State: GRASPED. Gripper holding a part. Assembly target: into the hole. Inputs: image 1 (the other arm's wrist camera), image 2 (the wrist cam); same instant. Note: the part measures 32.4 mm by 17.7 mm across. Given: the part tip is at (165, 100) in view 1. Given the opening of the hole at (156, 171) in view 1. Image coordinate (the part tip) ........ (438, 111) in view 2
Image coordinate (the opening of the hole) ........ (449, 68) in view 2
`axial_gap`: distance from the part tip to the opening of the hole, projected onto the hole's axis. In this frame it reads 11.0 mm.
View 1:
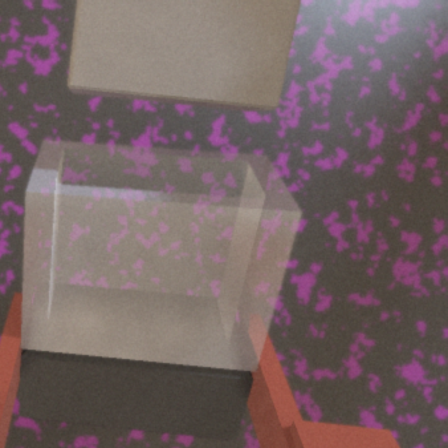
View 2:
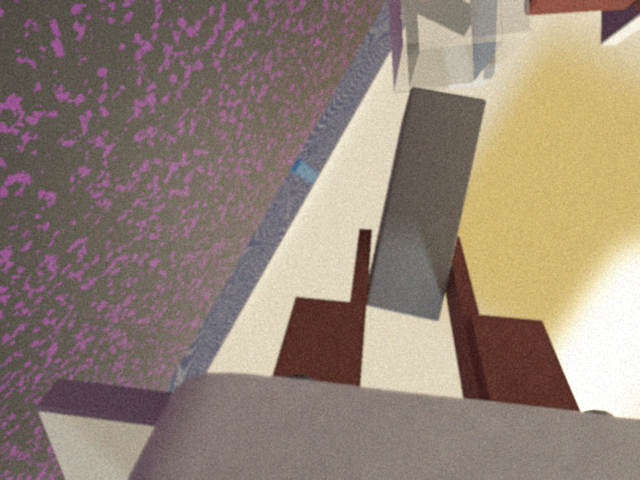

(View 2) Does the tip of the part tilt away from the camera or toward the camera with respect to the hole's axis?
Away

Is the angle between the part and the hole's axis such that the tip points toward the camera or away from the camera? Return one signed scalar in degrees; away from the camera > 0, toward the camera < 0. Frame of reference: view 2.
5

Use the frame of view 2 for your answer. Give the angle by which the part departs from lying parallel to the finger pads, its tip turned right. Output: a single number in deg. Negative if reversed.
7

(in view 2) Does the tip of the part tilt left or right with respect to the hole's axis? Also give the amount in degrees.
Right, 15°

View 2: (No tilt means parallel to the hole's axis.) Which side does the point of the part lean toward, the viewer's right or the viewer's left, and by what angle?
The viewer's right, 15°

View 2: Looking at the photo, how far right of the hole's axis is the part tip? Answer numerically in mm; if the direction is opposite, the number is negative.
-3.4
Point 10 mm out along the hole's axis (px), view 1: (165, 111)
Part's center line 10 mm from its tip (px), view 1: (176, 35)
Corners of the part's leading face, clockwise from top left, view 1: (69, 87), (275, 109), (250, 112), (73, 93)
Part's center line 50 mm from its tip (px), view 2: (399, 295)
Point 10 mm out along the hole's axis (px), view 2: (451, 106)
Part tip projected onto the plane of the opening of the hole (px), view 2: (436, 69)
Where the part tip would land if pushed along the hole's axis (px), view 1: (156, 165)

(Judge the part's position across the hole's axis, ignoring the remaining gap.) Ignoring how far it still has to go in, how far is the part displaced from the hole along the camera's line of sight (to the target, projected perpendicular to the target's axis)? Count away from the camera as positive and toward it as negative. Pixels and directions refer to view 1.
+3.4 mm

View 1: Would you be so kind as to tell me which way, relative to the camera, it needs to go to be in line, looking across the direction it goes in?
Toward the camera
